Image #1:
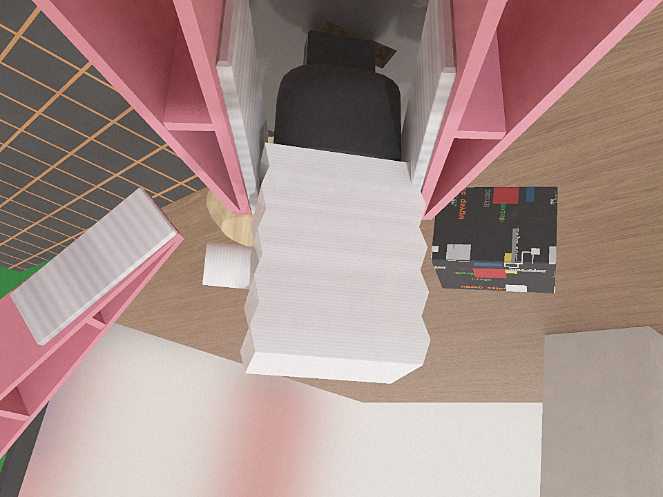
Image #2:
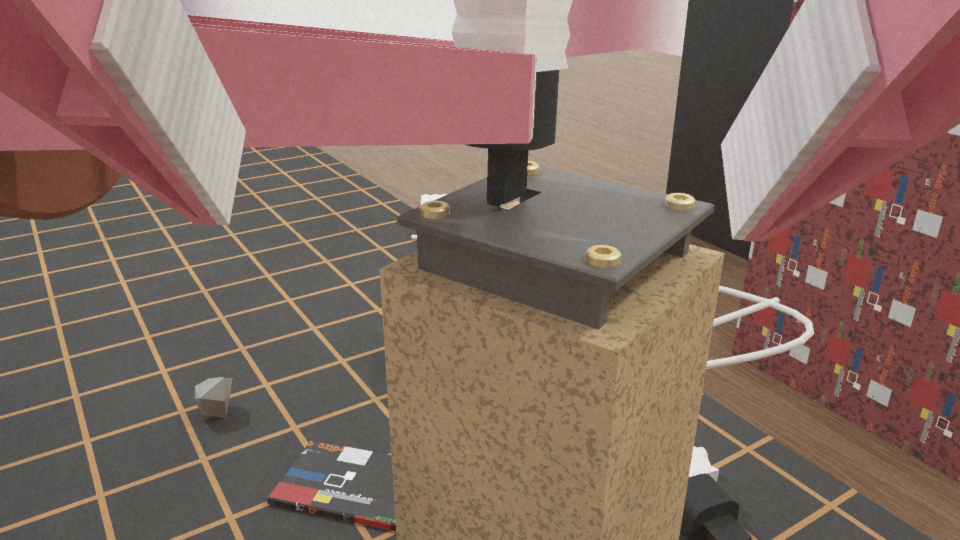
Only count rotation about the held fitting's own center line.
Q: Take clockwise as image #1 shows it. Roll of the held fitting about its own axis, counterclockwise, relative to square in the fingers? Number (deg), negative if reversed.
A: -12
